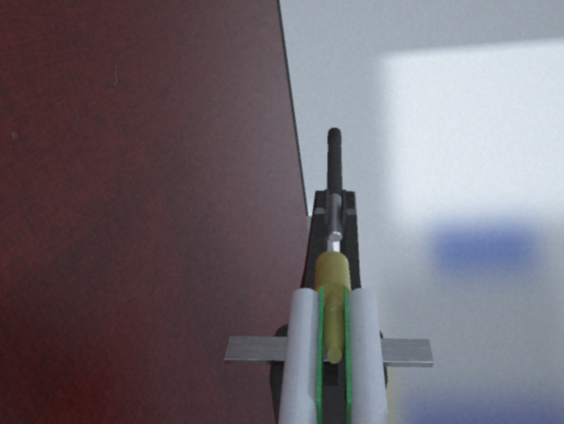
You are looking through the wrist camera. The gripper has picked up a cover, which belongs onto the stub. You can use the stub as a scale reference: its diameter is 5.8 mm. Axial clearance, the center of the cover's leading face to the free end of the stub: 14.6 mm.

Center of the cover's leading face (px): [331, 264]
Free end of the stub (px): [334, 237]
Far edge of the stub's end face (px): [334, 242]
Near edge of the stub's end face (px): [334, 233]
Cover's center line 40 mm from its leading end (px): [334, 341]
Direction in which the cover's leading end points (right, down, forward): [-0.02, -0.38, 0.92]
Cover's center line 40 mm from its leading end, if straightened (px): [331, 366]
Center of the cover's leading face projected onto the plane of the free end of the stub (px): [331, 237]

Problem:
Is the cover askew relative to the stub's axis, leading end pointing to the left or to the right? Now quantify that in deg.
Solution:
Left, 1°

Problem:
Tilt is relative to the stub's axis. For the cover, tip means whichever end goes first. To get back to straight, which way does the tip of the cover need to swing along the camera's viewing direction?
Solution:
Toward the camera

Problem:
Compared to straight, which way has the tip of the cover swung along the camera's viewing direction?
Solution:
Away from the camera
